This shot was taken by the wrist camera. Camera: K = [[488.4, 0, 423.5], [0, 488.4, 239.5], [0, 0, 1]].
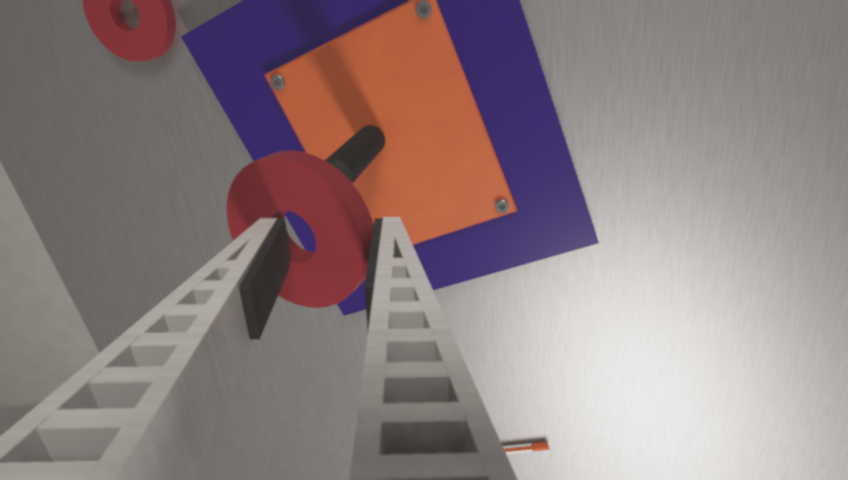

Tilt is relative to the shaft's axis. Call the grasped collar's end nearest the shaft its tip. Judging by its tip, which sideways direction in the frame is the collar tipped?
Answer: Right
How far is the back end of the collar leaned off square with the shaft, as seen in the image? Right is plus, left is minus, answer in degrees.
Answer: -13°
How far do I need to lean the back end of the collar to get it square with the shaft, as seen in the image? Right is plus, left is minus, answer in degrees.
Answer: 13°
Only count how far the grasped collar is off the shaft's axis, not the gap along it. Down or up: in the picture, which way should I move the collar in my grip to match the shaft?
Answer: down
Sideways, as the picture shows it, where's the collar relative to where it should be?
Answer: Too far right
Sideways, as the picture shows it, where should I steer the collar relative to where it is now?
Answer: Further left
